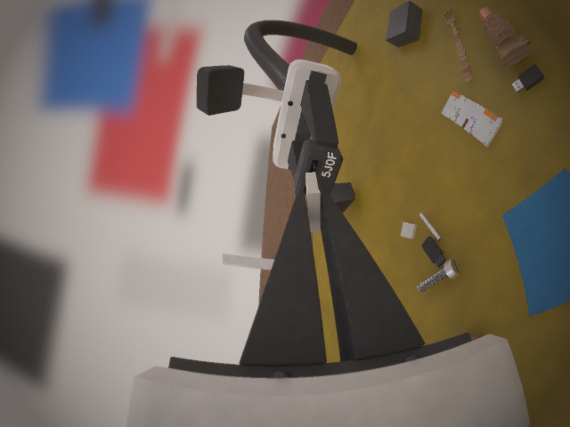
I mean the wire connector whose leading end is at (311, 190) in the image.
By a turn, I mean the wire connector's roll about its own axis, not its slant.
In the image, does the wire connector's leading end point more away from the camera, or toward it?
Away
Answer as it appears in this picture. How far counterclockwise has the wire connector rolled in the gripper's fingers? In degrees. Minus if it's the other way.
6.2
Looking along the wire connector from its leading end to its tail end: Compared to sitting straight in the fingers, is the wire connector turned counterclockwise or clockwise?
Clockwise
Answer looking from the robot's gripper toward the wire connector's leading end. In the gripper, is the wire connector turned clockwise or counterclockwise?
Counterclockwise
